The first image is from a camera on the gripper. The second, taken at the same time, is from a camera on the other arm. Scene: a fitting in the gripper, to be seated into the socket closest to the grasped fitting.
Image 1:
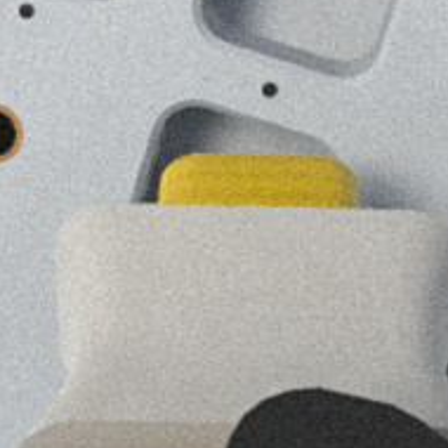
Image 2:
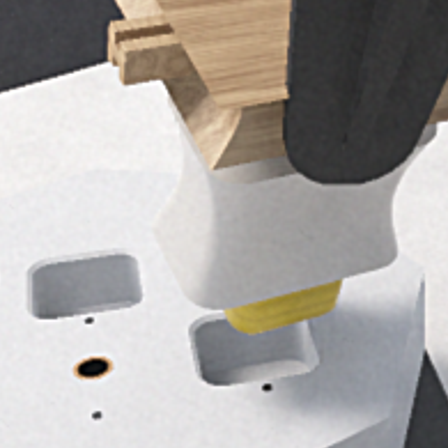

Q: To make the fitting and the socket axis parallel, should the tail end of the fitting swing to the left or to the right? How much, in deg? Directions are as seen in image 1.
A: 7.3 degrees left

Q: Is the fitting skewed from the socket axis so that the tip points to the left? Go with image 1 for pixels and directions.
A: Yes

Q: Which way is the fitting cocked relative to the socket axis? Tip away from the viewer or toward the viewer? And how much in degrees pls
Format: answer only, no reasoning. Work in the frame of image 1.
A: 19.2 degrees toward

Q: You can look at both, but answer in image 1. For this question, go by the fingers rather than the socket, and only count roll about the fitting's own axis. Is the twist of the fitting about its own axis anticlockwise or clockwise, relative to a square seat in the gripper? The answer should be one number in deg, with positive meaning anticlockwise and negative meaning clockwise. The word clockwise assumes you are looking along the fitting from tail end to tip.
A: 15.5

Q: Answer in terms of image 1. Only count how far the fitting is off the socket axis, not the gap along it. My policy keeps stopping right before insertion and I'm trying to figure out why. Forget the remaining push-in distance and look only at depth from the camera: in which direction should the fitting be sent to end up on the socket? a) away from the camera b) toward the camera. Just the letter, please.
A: a

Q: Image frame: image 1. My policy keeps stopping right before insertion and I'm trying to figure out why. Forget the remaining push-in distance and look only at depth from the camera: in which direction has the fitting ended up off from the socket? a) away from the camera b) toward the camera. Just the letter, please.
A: b

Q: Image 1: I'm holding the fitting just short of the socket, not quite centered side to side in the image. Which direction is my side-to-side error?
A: Rightward.

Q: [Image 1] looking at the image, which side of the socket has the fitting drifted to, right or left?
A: right

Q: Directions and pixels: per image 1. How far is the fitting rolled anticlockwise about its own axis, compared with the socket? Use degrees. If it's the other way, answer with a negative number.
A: 15.5

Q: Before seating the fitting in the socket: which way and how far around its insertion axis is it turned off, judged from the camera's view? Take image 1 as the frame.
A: counterclockwise 15.5°
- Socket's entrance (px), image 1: (230, 210)
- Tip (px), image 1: (257, 230)
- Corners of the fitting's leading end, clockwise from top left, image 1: (165, 151), (354, 156), (343, 303), (166, 299)
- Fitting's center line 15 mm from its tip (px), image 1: (257, 311)
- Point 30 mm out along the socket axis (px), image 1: (209, 285)
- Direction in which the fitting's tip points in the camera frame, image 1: [0.00, -0.53, 0.84]
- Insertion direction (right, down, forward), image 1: [0.05, -0.21, 0.98]
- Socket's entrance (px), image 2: (254, 342)
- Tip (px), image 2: (267, 283)
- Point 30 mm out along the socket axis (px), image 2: (243, 213)
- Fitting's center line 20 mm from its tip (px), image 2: (282, 214)
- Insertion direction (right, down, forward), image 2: [0.02, 0.87, 0.50]
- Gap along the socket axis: 12.1 mm
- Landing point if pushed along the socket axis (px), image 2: (271, 333)
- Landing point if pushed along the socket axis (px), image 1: (263, 203)

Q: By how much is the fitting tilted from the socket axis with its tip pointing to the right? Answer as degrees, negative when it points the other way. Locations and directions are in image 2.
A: -10.8

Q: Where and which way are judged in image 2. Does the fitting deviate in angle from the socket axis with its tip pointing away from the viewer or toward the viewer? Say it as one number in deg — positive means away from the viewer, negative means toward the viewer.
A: 17.5

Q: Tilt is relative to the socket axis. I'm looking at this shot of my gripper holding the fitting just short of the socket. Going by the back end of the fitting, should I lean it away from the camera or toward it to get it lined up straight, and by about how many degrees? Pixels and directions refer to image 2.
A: Away from the camera, 17.5°
